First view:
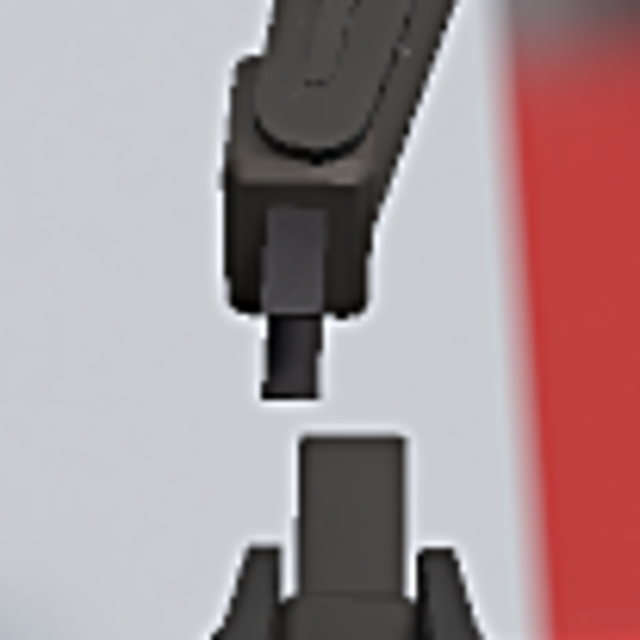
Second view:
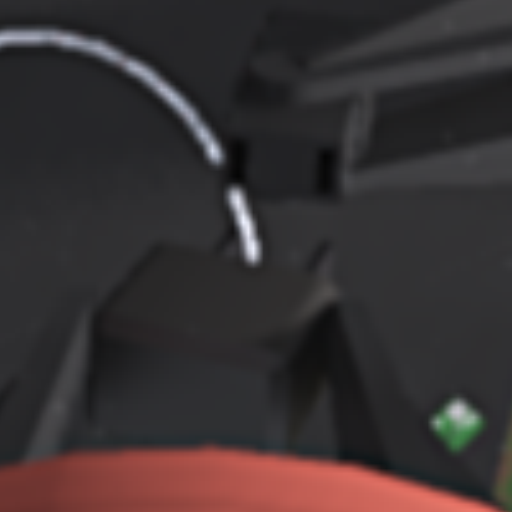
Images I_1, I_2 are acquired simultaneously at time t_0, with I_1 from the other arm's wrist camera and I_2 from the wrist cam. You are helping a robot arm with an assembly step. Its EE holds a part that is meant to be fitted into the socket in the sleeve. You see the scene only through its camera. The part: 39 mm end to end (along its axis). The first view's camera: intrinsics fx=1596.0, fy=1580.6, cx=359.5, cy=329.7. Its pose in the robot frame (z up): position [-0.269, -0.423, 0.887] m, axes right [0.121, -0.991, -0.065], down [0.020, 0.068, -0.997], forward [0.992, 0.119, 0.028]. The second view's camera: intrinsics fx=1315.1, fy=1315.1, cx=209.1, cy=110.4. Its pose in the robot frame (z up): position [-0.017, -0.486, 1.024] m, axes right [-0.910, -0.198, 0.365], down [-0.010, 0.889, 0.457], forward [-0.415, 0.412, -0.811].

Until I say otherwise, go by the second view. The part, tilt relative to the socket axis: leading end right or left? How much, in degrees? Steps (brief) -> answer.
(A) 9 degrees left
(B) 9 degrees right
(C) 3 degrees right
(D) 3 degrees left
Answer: Leading end at (282, 252)
30 mm back along its center line: (205, 363)
If it were straight, that would be at (244, 372)
The difference has a component of 40.3 px left
At about 8.48 px/mm, that's 40.3 / 8.48 = 4.8 mm
Its rear end leans asin(4.8 / 30) = 9° that way, so its leading end points right
Answer: B
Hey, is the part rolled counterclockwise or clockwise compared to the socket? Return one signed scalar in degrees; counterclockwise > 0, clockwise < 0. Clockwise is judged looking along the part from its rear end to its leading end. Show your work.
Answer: Across its leading end, its midline runs from (234, 242) to (332, 262)
Matched to the socket, that would run from (234, 241) to (332, 263)
So it's rolled about 1° counterclockwise
Answer: 1
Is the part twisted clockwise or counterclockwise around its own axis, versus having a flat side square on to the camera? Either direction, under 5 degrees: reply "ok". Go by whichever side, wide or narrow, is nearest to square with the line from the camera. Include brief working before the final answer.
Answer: Across its leading end, its midline runs from (234, 242) to (332, 262)
Square to the camera, that would run from (240, 222) to (325, 281)
So it's rolled about 27° counterclockwise
Answer: counterclockwise
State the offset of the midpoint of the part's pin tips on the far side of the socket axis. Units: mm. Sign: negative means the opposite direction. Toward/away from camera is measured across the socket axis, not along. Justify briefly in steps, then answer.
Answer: The second view: leading end at (282, 252), socket at (281, 166)
The first view: leading end at (291, 357), socket at (352, 480)
Let g be the gap along the axis, d the offset away from the second view's camera, and s the offset to the right in the second view
s ≈ 4.1 mm
In the second view it looks 11.1 mm out along the axis: 0.44 g + 0.9 d - 0.02 s = 11.1
In the first view it looks 12.9 mm out along the axis: 0.87 g - 0.1 d + 0.48 s = 12.9
Solving: g = 13.2 mm, d = 5.9 mm
Answer: 5.9
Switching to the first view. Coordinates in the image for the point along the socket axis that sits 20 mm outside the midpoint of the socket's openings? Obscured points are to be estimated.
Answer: (355, 321)
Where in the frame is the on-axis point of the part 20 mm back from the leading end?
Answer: (298, 231)
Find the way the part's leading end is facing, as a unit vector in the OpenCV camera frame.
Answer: [-0.01, 0.72, -0.70]
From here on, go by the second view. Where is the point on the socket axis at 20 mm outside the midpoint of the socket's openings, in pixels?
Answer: (258, 228)
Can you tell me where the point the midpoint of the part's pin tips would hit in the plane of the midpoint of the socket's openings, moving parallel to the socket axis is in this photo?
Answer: (295, 209)
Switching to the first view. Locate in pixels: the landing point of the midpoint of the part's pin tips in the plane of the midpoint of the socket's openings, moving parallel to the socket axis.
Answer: (286, 465)
